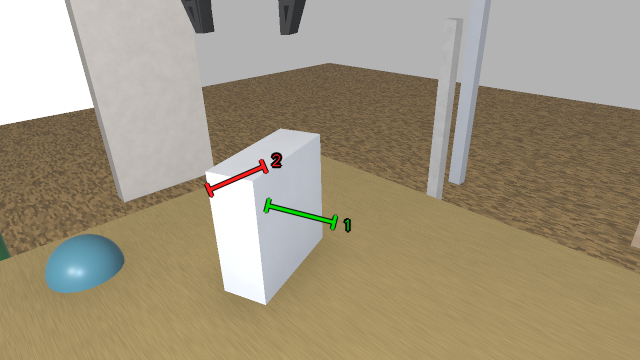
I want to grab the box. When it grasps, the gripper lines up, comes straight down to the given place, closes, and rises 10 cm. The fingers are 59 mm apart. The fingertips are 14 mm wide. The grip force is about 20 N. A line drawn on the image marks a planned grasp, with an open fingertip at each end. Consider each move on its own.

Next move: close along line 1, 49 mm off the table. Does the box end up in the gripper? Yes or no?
No

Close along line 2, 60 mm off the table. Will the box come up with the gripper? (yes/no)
no
